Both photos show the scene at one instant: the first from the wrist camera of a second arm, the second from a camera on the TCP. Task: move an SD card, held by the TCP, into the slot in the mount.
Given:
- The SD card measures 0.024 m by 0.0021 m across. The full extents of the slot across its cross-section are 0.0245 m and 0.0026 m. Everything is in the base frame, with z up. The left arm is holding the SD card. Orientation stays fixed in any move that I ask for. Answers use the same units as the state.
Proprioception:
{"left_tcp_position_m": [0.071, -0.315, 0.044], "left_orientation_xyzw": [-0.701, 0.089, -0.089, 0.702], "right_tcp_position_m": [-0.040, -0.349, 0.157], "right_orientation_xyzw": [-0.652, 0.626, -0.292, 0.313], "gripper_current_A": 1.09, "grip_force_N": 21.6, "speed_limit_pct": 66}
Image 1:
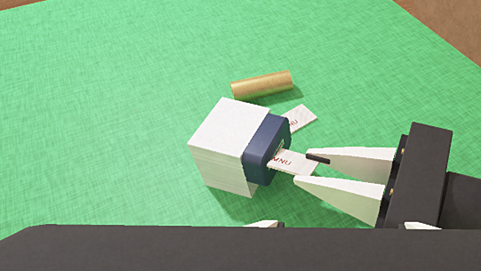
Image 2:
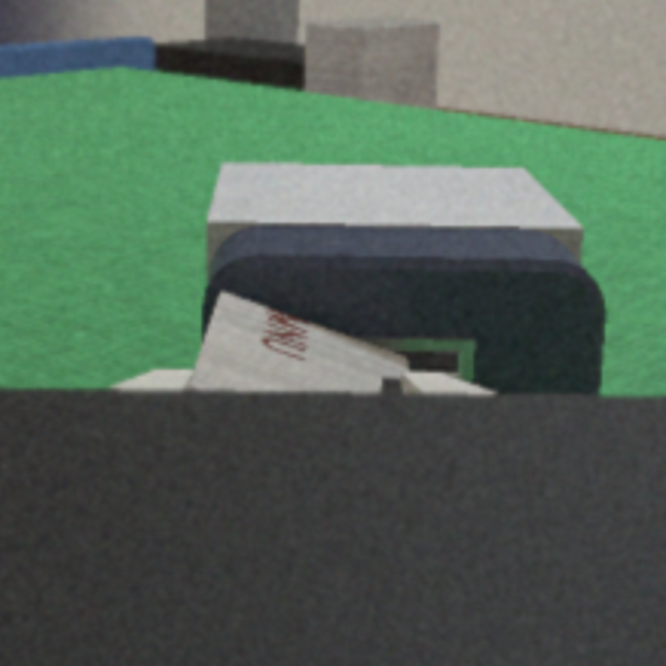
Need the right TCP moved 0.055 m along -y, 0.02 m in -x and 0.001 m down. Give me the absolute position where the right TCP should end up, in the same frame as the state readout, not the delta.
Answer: [-0.060, -0.404, 0.156]
